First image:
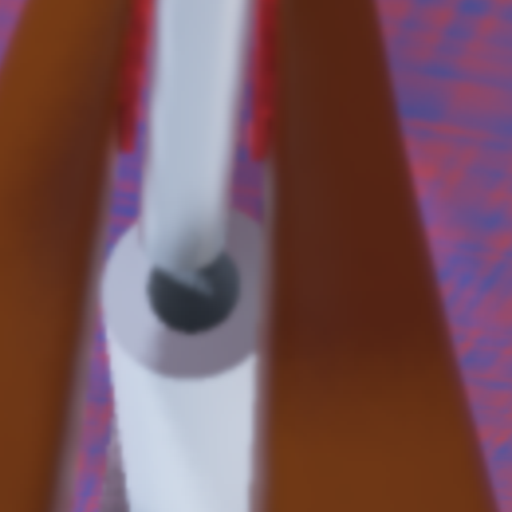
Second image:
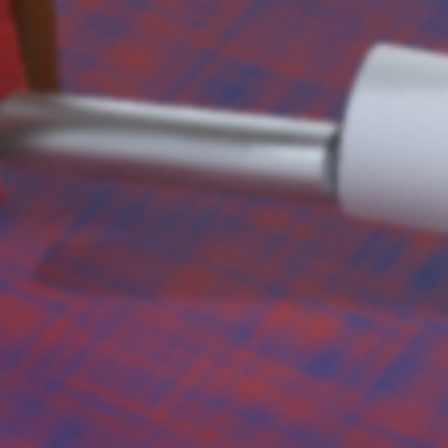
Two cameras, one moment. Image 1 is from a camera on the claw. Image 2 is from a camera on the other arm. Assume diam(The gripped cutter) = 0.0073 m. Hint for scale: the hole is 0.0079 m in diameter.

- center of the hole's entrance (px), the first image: (193,286)
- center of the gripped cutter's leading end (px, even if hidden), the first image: (181,238)
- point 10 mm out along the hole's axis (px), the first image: (191,229)
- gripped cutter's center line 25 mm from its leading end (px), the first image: (201,35)
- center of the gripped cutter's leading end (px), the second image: (345,166)
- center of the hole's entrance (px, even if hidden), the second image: (365,129)
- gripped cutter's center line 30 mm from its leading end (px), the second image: (55,134)
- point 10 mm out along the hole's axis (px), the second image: (260,109)
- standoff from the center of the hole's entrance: 0.1 cm
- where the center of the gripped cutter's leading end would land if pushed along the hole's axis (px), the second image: (360,169)
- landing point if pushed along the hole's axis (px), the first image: (181,245)
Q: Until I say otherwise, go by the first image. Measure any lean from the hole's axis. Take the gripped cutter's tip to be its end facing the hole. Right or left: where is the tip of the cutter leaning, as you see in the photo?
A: left
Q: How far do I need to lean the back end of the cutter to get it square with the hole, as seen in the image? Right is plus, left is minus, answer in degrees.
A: -5.0°
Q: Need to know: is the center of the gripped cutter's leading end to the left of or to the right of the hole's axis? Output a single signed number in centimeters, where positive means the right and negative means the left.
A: -0.1
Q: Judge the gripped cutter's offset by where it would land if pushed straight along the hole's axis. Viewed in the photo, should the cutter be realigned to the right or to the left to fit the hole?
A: Right
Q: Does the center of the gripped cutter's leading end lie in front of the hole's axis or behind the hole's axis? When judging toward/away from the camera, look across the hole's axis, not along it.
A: behind
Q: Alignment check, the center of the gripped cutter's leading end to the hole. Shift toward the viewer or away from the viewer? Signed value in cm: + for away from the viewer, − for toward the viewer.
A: -0.4
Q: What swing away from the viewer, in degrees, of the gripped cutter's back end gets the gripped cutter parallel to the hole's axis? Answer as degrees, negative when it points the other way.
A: -8.0
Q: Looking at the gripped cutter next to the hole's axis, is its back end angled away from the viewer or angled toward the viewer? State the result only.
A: away
